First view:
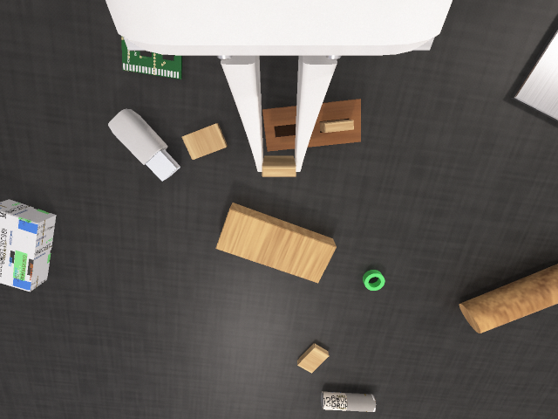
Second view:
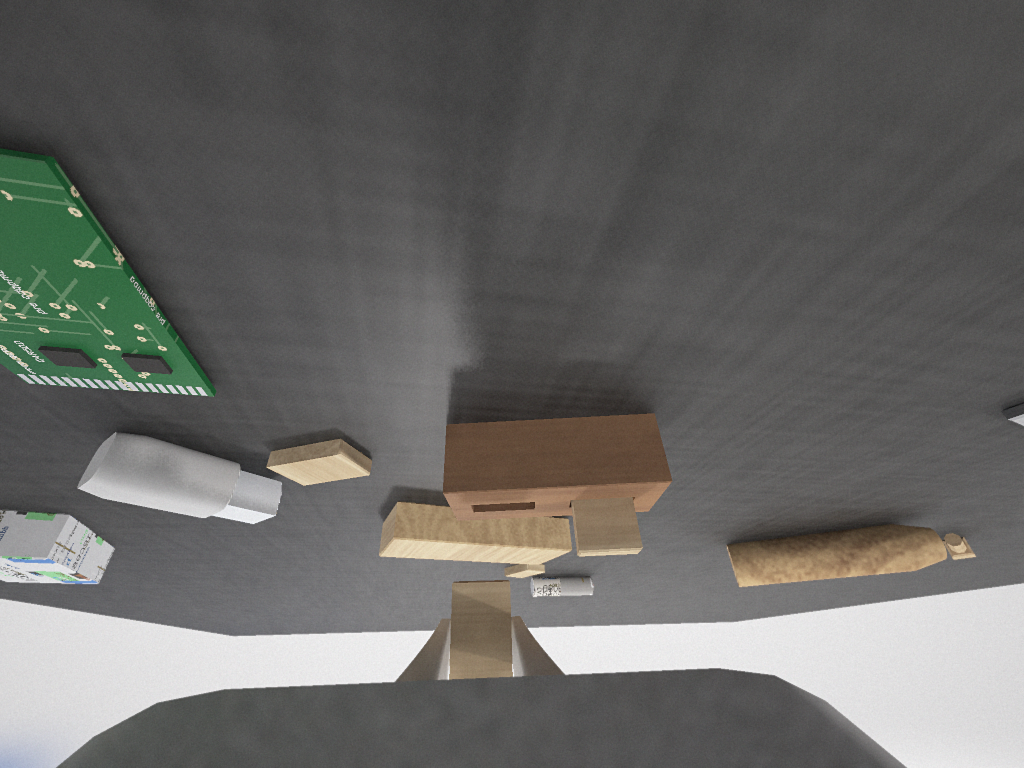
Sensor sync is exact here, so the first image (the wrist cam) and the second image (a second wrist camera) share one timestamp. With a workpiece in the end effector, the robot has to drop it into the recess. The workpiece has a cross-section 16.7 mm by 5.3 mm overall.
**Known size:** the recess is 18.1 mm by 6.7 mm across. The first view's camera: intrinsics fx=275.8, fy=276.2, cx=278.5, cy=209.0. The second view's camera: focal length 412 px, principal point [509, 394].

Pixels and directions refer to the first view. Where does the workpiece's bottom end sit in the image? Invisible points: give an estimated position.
[278, 160]

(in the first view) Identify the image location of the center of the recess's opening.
[289, 130]

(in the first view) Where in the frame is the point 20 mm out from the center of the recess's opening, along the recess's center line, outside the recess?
[290, 132]

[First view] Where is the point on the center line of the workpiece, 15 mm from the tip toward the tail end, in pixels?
[279, 166]

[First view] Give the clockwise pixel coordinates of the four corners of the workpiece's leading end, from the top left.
[265, 156], [292, 156], [292, 163], [265, 163]

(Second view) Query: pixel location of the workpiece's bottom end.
[481, 581]

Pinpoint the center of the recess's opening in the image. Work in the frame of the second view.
[503, 507]

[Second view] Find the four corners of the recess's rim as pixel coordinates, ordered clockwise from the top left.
[470, 505], [534, 502], [534, 509], [473, 512]

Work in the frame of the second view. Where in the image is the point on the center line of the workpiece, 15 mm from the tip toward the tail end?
[481, 640]

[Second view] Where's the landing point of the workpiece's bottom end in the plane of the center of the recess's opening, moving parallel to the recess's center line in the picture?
[481, 523]

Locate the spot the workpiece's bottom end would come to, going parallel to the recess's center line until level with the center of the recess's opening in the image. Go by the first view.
[278, 156]

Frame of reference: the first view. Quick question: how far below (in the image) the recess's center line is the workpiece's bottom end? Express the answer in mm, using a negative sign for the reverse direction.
16

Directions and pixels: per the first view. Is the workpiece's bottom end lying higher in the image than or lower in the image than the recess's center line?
lower

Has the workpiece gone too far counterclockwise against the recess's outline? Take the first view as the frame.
No

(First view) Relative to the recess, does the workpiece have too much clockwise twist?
Yes.

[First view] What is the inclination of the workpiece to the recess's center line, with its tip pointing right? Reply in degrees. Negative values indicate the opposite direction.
0

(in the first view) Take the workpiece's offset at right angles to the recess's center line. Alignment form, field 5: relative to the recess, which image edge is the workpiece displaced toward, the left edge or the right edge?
Left edge

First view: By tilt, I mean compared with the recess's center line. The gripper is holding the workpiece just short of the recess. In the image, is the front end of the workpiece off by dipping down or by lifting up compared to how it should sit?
up

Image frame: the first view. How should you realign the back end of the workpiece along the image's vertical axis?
Tilt it up
